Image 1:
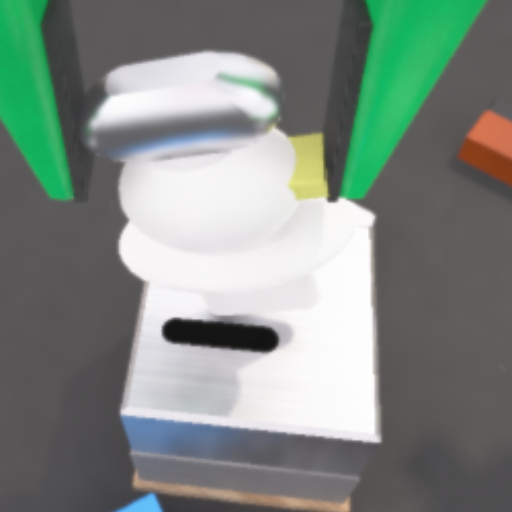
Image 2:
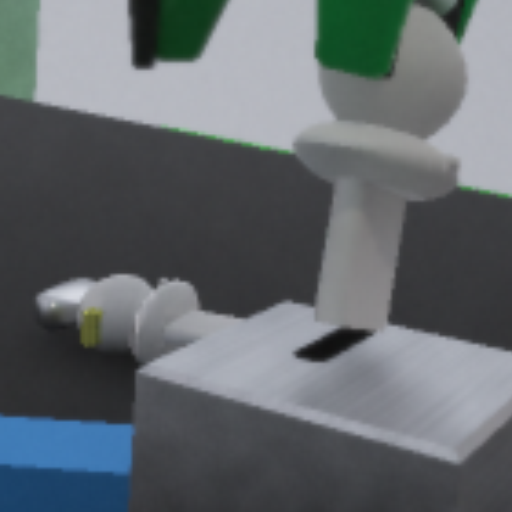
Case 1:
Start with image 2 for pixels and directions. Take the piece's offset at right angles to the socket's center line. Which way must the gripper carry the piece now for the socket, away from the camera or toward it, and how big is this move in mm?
Away from the camera, 10.9 mm.
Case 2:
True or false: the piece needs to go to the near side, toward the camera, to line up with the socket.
False
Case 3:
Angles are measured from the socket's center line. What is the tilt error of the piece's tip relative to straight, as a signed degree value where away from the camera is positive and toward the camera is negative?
-14°
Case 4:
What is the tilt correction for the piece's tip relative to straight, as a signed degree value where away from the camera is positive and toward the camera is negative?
+14°
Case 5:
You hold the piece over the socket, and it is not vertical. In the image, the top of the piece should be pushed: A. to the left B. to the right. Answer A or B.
A
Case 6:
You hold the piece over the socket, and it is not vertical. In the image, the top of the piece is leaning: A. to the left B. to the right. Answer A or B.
B
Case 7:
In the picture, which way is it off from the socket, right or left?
right
